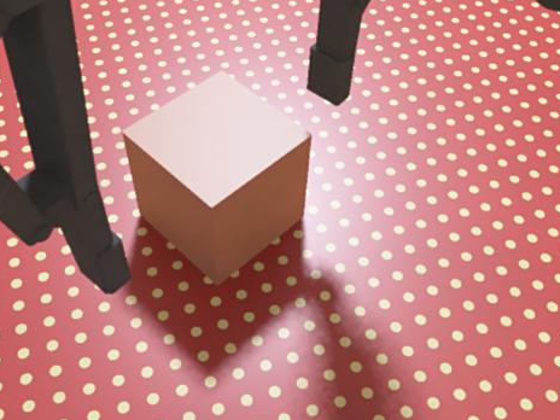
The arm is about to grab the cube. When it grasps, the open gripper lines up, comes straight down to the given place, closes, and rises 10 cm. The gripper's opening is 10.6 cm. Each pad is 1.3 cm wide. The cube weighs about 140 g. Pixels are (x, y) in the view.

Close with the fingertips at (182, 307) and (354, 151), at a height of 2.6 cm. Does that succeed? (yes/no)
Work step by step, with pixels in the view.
Way in: clear.
The fingers overlap it by 2.7 cm from their tips.
They only catch its edge, so the first finger pushes it aside.
Answer: no
